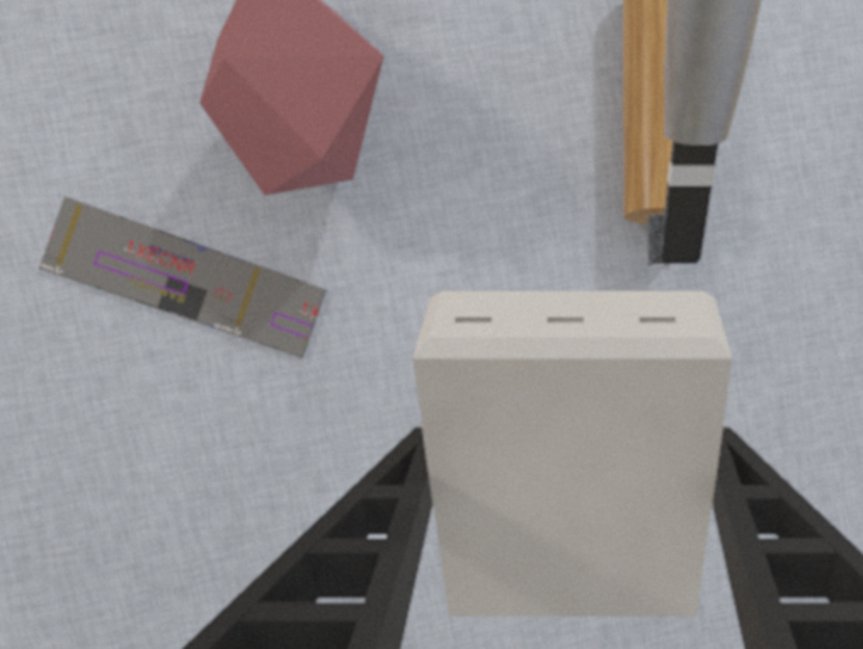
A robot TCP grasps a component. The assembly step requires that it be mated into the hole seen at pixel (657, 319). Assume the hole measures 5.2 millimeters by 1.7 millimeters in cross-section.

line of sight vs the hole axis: 61°
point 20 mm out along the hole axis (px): (667, 177)
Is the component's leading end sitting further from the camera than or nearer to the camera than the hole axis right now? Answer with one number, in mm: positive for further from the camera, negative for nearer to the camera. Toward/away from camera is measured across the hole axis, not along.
-6.1
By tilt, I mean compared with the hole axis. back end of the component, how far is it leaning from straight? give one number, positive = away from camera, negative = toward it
-5°
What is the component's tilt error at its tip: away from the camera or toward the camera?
The tip is off by 5° away from the camera.
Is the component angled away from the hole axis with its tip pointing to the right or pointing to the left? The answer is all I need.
left
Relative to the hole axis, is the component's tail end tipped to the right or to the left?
right
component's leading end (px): (679, 261)
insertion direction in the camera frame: [0.00, 0.79, 0.61]
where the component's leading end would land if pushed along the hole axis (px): (672, 342)
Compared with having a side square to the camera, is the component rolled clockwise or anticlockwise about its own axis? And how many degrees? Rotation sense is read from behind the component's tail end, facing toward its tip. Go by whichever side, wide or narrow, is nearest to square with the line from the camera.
anticlockwise, 13°
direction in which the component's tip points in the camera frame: [-0.03, 0.74, 0.68]
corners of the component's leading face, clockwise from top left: (662, 259), (695, 259), (696, 264), (663, 264)
